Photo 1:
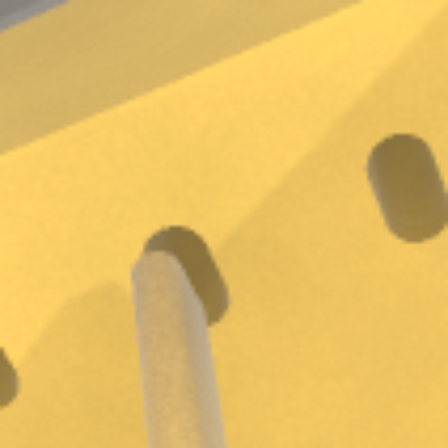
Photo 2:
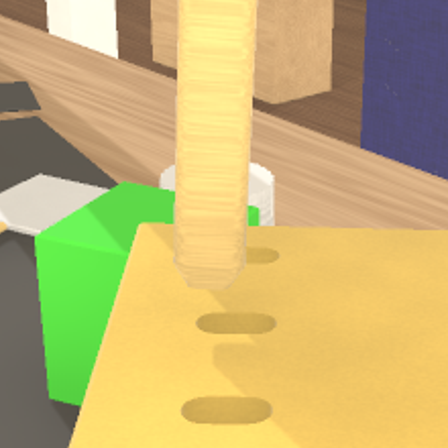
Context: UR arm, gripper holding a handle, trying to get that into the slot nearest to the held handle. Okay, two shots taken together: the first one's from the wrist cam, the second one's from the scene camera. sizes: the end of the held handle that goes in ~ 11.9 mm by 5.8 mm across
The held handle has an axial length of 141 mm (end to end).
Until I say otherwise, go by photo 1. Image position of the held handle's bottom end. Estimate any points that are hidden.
(166, 278)
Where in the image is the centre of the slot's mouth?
(186, 278)
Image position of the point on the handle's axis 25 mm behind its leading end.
(182, 399)
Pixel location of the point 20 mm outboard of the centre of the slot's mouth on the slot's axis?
(191, 364)
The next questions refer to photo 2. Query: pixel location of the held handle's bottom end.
(208, 285)
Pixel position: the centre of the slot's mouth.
(236, 323)
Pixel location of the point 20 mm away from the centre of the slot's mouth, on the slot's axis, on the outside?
(235, 217)
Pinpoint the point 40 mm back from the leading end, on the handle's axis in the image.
(216, 53)
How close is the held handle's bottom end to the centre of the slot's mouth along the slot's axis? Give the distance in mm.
7.6 mm
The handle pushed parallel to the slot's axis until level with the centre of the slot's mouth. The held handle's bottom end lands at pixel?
(209, 324)
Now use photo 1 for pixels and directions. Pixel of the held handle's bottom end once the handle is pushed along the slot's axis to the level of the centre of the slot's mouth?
(165, 248)
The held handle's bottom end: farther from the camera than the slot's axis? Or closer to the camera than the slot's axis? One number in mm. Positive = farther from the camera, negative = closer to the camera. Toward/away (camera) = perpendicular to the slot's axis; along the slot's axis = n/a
-4.0
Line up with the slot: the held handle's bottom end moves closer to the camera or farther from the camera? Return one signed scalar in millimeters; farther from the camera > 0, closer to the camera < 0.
4.0
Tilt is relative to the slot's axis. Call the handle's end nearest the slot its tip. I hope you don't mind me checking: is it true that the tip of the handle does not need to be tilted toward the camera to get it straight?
Yes
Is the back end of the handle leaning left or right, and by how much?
Right, 3°
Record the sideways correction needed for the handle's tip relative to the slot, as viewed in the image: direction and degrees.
Right, 3°
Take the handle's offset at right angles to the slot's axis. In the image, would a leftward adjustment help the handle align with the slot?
No
